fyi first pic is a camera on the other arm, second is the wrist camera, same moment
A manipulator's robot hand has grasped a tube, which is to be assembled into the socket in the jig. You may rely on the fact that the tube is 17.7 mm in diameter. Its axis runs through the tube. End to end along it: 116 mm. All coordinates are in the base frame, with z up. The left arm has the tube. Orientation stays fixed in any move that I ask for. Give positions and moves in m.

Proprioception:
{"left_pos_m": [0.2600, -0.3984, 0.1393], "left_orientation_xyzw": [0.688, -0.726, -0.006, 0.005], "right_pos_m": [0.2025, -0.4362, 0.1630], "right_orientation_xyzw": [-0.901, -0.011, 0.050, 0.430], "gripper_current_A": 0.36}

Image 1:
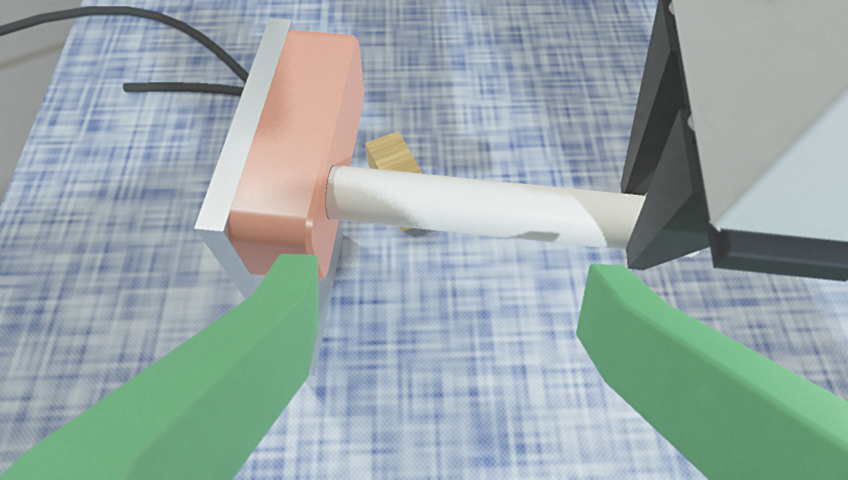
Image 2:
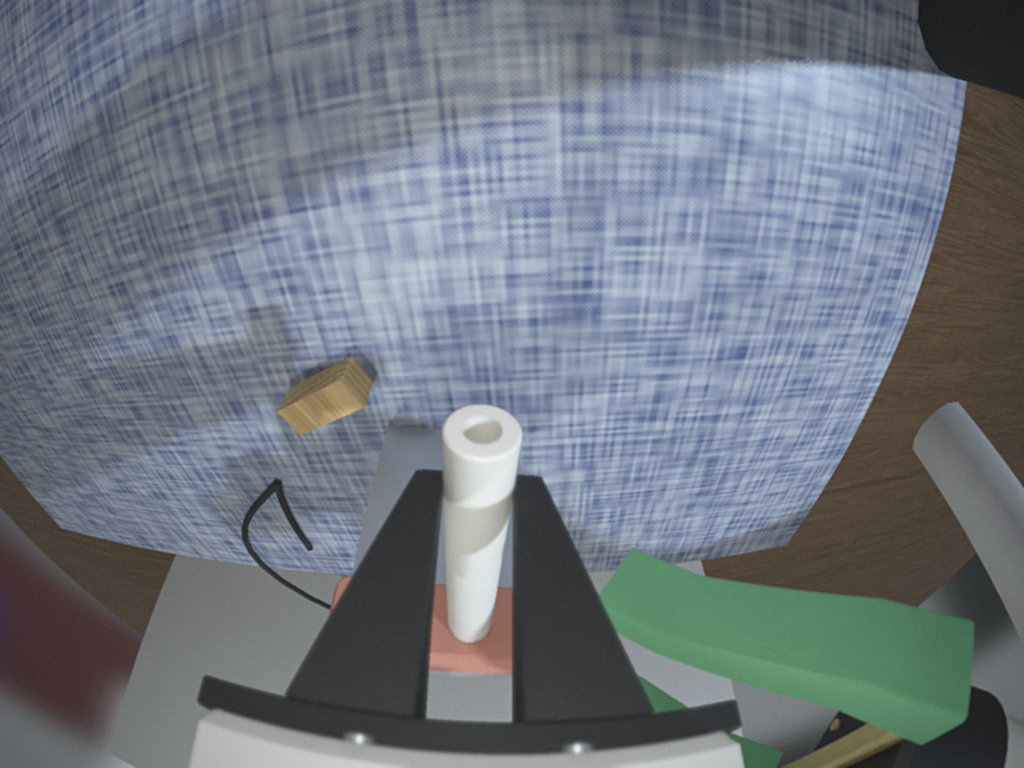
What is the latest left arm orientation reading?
[0.688, -0.726, -0.006, 0.005]
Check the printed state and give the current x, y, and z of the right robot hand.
[0.2025, -0.4362, 0.1630]
